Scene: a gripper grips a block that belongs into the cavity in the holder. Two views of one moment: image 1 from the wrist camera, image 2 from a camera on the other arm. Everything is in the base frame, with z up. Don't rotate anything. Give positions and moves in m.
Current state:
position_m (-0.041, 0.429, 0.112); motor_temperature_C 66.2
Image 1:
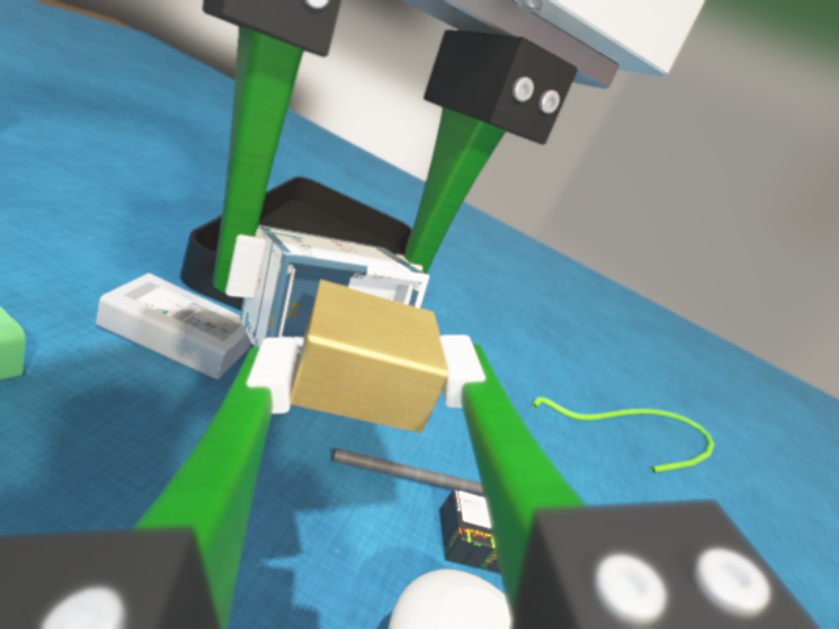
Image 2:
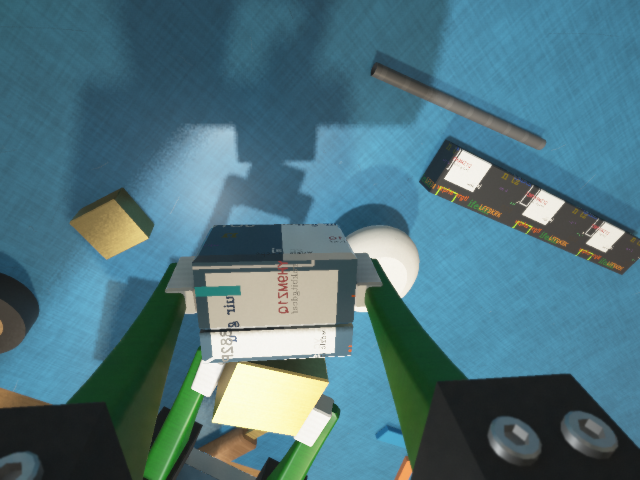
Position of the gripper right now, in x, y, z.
(-0.041, 0.429, 0.112)
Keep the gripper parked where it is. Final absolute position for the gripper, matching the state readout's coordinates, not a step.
(-0.041, 0.429, 0.112)
